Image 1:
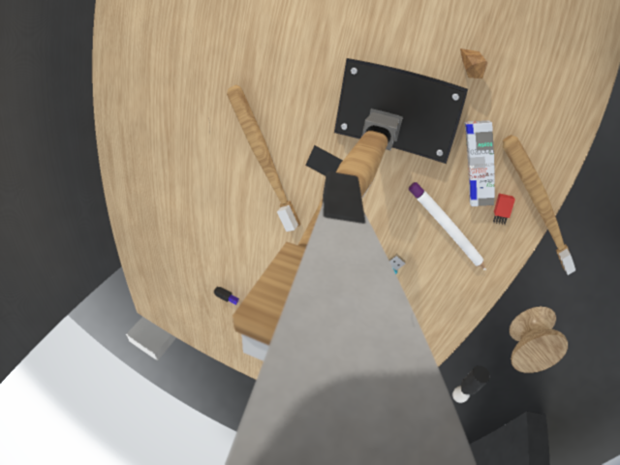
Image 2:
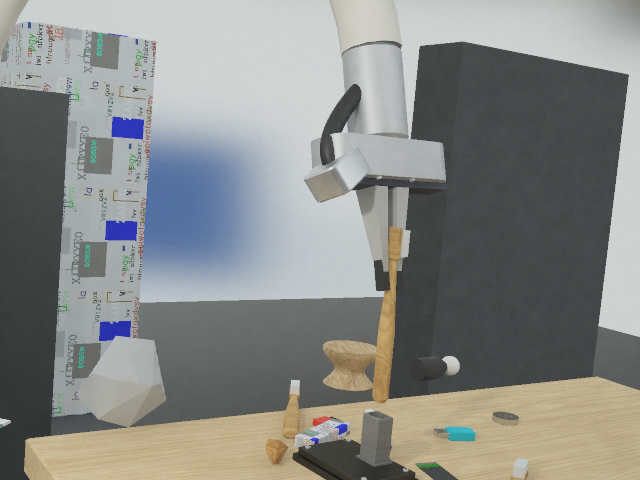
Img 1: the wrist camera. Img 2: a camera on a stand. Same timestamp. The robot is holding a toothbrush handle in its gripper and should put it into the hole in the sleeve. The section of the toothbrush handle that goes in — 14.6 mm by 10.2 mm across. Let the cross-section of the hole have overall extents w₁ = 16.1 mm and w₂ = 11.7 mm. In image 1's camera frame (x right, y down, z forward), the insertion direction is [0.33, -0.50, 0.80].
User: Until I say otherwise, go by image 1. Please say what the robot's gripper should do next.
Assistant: It's lined up and straight, so slide it straight in.
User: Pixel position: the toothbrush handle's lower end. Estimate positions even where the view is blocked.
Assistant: [375, 139]
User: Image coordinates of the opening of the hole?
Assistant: [378, 135]
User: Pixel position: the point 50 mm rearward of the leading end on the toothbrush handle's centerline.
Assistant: [360, 165]
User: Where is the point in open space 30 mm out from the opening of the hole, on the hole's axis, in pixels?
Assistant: [371, 147]
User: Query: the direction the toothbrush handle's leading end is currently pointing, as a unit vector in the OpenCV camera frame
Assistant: [0.33, -0.50, 0.80]
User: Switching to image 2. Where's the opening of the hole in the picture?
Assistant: [378, 415]
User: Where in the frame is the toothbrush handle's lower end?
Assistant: [379, 401]
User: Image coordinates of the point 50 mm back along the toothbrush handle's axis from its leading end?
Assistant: [385, 340]
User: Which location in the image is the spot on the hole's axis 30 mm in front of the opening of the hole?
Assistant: [381, 378]
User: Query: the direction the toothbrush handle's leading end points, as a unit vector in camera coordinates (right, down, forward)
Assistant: [-0.09, 0.99, 0.10]
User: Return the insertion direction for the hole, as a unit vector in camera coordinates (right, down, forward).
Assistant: [-0.09, 0.99, 0.10]
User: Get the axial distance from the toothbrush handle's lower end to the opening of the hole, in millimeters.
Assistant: 11 mm
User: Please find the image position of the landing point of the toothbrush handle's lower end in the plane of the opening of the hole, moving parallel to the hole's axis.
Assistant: [378, 415]
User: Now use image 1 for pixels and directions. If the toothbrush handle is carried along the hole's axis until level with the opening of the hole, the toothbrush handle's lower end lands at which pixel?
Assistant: [378, 135]
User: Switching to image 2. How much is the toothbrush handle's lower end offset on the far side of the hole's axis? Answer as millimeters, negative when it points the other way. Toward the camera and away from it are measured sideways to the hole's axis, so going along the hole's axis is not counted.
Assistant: 0
